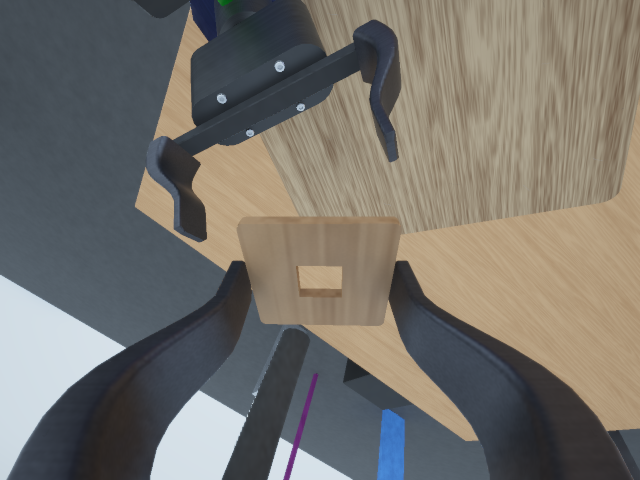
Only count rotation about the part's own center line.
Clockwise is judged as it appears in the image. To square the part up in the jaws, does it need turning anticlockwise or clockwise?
clockwise
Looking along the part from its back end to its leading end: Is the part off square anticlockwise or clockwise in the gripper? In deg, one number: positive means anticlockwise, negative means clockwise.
2
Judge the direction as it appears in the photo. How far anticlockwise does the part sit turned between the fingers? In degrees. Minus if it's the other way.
2
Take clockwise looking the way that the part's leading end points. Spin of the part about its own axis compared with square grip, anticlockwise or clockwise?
anticlockwise
